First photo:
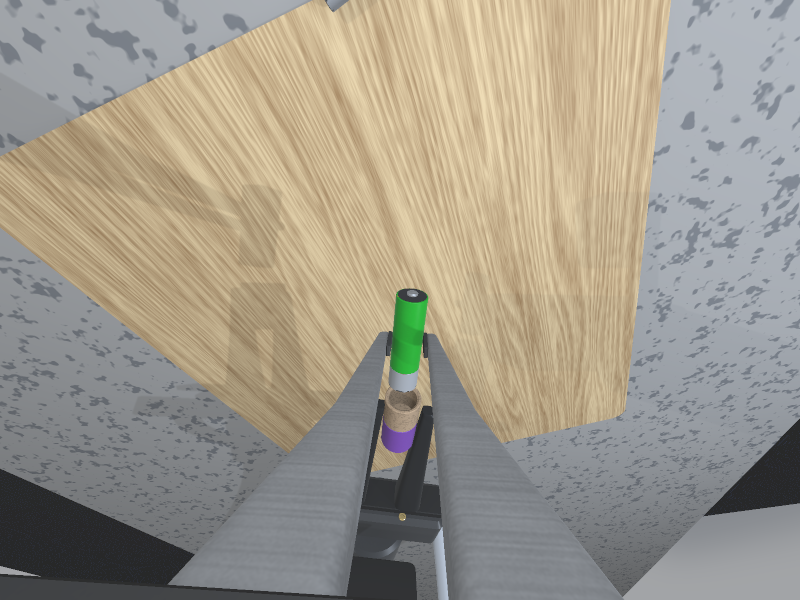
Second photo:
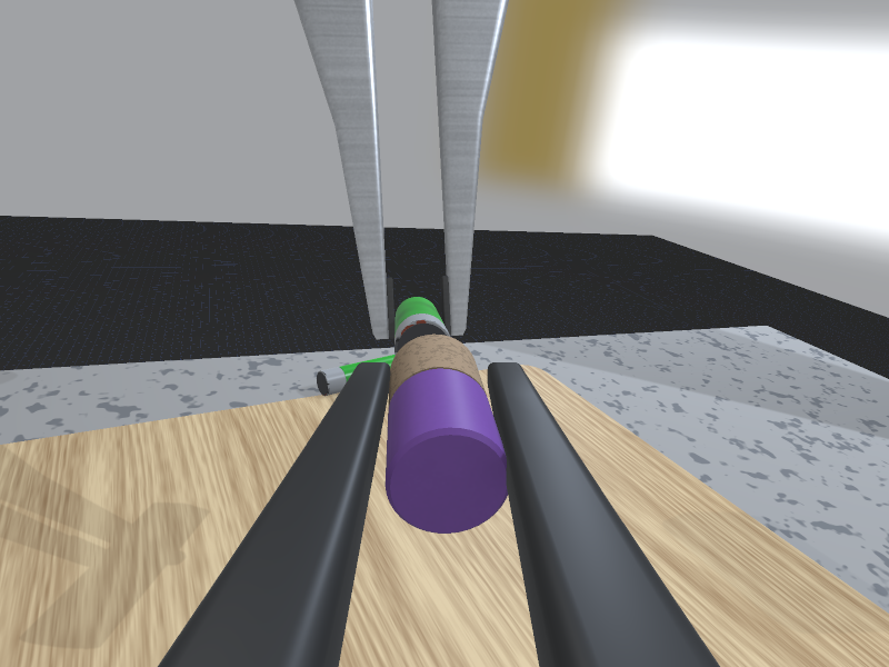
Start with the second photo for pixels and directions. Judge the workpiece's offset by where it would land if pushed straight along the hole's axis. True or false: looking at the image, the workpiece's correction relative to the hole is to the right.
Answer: True
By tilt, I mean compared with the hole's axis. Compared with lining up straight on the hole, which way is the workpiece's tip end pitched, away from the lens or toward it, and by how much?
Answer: Toward the lens, 10°
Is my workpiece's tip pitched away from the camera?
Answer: No.
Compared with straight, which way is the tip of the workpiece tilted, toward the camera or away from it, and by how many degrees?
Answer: Toward the camera, 10°
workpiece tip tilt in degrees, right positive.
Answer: 2
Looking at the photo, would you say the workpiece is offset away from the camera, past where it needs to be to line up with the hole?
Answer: No
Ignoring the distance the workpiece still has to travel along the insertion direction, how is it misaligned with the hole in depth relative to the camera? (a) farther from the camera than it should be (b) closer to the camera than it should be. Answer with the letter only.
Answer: b
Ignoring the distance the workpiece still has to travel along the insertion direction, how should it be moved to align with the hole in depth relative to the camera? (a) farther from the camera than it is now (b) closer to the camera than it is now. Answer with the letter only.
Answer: a
